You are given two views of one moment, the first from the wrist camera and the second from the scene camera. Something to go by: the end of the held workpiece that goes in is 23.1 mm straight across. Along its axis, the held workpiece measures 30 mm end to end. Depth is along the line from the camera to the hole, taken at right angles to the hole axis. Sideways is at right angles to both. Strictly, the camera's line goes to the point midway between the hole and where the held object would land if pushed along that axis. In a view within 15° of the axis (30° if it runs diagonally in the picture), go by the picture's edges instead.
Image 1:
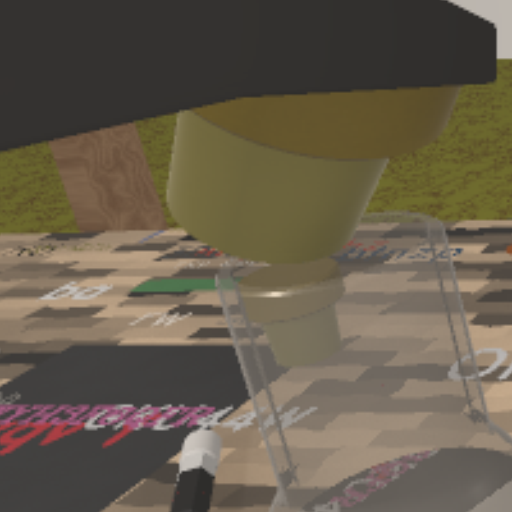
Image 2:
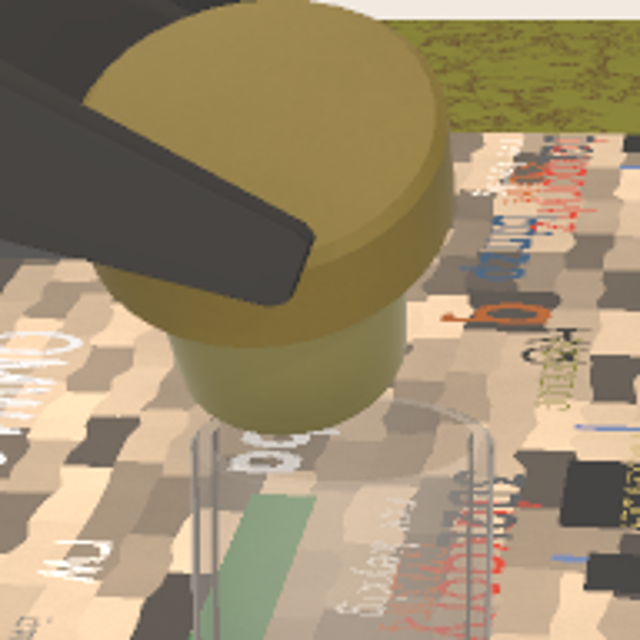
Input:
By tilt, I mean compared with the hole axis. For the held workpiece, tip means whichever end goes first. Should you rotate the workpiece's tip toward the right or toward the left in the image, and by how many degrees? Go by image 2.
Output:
Toward the left, 5.7°

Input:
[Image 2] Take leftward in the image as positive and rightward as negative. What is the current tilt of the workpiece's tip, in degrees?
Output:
-5.7°

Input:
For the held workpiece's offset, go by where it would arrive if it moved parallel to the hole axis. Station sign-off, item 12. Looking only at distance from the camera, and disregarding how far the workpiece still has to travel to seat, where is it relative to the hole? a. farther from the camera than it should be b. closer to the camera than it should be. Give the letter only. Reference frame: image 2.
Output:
a

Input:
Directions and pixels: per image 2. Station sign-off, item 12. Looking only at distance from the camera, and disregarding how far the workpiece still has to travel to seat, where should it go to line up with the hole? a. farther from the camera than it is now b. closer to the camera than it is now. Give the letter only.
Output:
b

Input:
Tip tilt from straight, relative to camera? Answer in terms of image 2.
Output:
33.6° away from the camera.
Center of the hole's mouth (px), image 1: (332, 248)
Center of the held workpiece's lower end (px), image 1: (265, 208)
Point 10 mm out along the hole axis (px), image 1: (312, 174)
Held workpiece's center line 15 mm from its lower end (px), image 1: (295, 107)
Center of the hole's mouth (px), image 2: (341, 438)
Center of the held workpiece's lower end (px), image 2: (291, 345)
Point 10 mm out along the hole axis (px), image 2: (342, 334)
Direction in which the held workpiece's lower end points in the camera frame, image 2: [0.22, 0.59, 0.77]
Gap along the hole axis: 7.6 mm
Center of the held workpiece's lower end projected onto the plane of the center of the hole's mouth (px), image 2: (291, 423)
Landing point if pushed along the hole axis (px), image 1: (281, 265)

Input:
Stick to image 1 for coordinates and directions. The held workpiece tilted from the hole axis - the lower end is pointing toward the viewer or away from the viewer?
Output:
Away

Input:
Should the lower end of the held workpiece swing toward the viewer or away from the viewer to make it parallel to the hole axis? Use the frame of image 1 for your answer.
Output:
Toward

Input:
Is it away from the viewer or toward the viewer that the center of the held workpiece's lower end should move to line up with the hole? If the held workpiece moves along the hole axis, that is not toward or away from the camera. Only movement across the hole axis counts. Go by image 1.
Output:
Away

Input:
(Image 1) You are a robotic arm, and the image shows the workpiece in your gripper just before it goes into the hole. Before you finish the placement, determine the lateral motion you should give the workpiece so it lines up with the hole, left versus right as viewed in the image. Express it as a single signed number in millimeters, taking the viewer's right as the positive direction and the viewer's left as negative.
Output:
+6.1 mm

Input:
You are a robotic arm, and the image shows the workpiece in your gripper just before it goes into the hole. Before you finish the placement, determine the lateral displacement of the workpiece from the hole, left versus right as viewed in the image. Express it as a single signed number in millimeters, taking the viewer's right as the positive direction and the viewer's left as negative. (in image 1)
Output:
-6.1 mm
